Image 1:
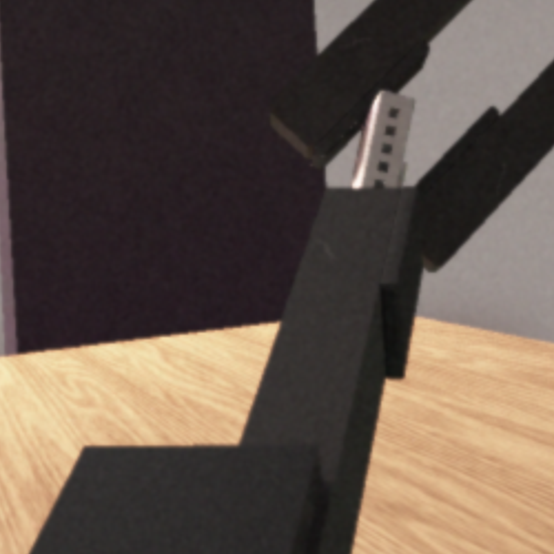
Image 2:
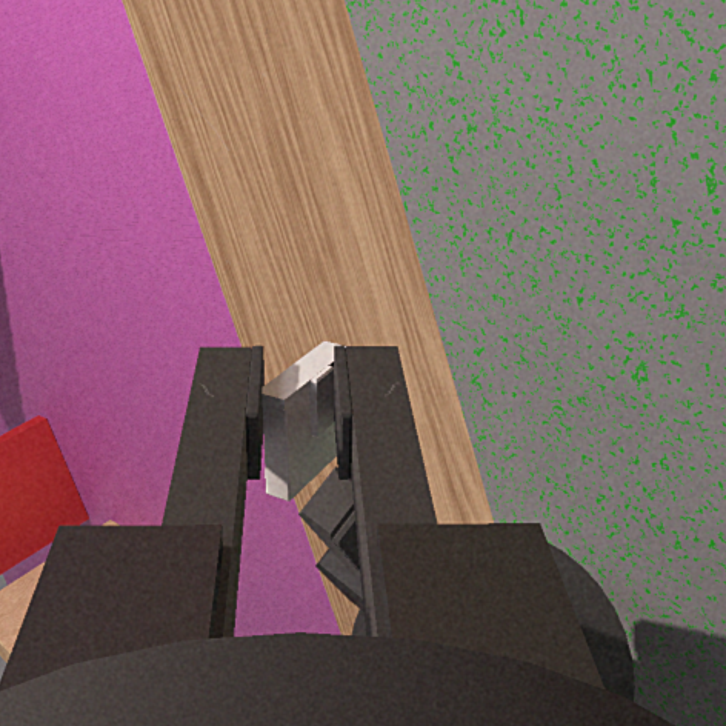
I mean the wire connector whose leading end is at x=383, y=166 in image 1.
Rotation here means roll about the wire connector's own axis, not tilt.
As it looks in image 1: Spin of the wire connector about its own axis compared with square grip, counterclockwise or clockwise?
counterclockwise
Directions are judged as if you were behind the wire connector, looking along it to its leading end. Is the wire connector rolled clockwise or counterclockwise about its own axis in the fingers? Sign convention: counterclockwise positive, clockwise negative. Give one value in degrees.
-32
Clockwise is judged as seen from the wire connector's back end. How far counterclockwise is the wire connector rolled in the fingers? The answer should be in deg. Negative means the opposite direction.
-32
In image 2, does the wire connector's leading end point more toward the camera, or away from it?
away
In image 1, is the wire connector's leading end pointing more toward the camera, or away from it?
toward
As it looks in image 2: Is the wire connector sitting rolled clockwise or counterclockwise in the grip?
clockwise
